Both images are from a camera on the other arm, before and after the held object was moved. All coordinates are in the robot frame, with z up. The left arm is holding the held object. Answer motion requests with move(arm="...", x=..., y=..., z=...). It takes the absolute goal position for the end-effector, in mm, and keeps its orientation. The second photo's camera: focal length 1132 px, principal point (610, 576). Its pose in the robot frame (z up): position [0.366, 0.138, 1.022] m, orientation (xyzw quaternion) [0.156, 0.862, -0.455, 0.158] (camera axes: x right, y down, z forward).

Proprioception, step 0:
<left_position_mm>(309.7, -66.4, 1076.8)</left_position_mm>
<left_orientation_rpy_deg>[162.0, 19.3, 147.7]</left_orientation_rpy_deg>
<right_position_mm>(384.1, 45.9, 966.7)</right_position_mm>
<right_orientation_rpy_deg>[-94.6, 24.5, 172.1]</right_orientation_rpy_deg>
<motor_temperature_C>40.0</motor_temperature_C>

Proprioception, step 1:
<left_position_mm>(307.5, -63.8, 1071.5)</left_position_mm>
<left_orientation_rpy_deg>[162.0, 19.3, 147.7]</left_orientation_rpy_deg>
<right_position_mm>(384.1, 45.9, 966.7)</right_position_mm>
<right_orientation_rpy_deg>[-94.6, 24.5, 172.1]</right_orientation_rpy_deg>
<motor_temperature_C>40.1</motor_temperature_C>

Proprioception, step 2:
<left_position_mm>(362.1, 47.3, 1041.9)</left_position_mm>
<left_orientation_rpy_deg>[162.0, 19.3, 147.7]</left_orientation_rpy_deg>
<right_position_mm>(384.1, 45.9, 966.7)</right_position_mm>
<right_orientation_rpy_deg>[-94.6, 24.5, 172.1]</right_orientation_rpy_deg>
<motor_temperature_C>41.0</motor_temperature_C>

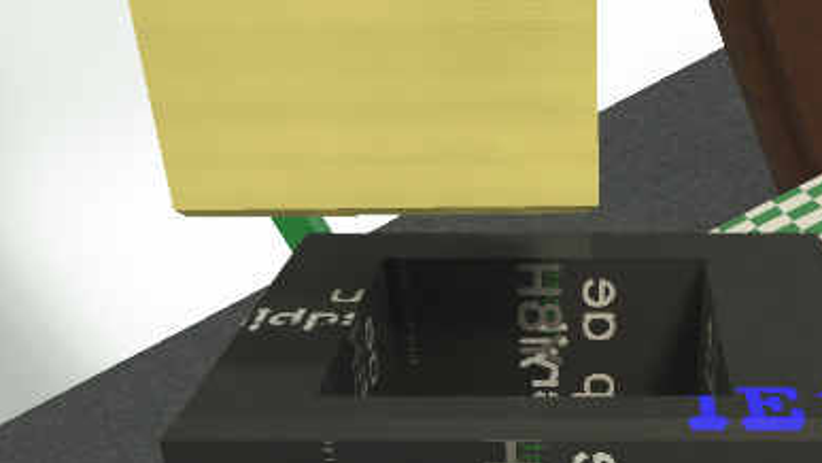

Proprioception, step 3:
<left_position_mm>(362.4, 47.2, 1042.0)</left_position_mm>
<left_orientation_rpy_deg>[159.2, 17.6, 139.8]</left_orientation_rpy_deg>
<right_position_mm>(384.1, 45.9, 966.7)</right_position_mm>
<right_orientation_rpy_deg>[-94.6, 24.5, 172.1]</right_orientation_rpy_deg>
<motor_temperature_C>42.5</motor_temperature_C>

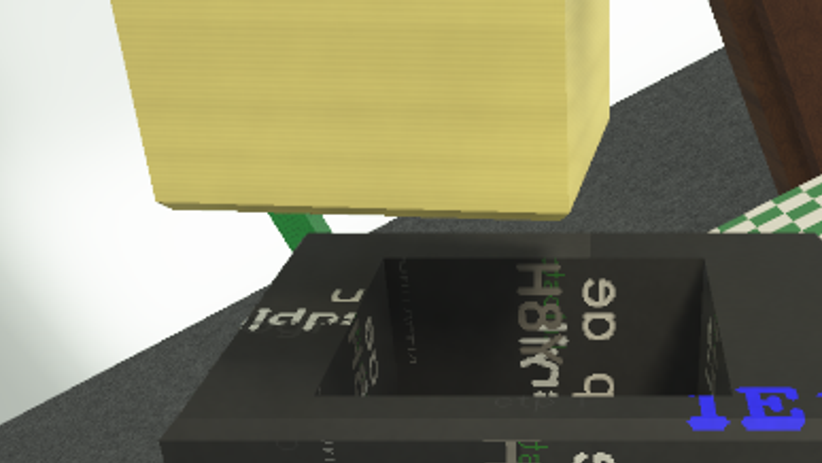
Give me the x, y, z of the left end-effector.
(362.4, 47.2, 1042.0)
